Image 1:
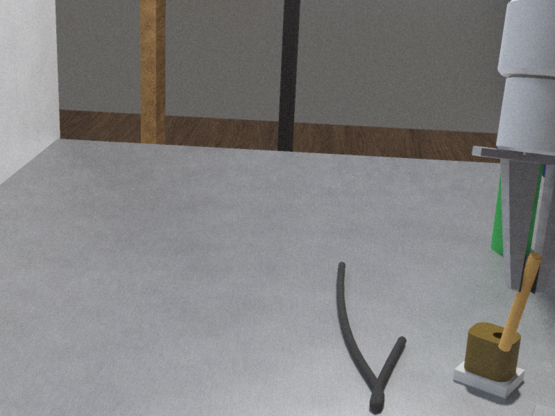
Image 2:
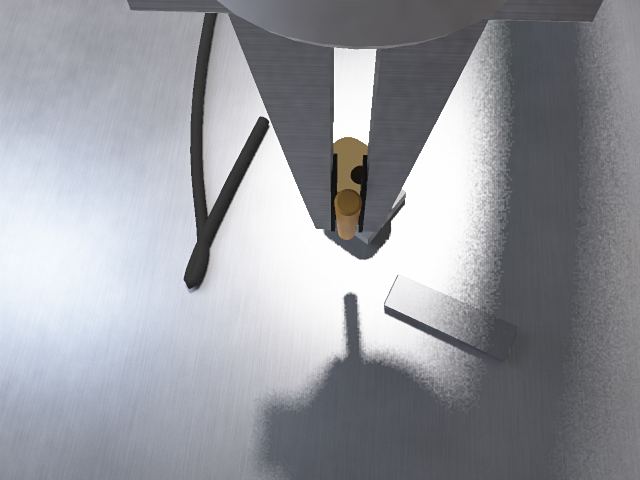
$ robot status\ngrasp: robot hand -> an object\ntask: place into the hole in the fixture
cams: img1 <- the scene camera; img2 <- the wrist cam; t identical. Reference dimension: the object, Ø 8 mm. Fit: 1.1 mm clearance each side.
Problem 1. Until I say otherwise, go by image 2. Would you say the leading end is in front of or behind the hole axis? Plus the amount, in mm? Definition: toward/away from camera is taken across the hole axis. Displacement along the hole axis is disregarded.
in front, 29.9 mm
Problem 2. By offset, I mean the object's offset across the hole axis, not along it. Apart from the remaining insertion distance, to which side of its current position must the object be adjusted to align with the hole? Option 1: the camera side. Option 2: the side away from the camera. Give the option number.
2
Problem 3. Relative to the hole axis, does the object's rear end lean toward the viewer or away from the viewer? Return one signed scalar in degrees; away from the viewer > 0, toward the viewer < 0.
-14.7
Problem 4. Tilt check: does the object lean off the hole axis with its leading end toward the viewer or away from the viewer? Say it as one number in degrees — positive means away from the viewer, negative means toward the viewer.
14.7
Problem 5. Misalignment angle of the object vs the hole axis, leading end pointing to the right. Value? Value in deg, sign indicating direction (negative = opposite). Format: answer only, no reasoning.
-2.3
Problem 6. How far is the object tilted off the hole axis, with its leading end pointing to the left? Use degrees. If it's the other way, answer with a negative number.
2.3
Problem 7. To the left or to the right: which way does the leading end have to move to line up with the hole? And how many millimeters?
right, 9.7 mm
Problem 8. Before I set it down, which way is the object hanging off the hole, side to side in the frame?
Left
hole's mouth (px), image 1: (500, 335)
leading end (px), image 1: (504, 348)
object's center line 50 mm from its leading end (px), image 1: (523, 290)
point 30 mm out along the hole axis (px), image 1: (505, 297)
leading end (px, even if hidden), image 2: (346, 231)
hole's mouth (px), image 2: (361, 174)
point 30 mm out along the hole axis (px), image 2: (358, 142)
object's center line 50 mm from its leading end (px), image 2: (347, 215)
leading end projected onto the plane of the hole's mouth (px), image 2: (347, 235)
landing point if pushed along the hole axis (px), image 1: (503, 355)
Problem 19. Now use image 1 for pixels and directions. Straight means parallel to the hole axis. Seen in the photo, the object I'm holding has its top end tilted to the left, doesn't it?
No
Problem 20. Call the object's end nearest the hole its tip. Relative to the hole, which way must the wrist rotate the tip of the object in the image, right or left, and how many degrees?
Right, 8.2 degrees
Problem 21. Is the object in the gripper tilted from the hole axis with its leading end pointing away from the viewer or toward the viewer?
away
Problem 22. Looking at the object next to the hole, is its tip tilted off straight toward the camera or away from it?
Its tip is tilted off away from the camera.
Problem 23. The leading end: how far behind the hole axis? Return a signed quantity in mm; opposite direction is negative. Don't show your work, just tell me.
-31.2
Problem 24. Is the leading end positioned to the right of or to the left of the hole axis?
right
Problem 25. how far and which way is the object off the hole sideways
3.8 mm right
